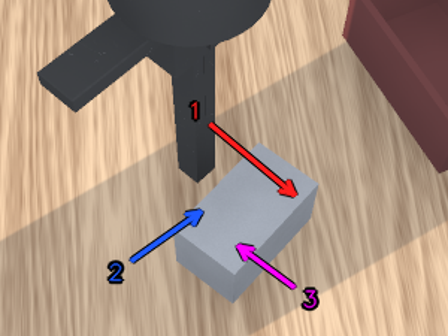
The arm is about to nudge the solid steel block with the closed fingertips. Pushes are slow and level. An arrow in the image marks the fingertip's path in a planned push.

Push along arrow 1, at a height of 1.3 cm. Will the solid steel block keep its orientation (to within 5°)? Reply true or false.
false
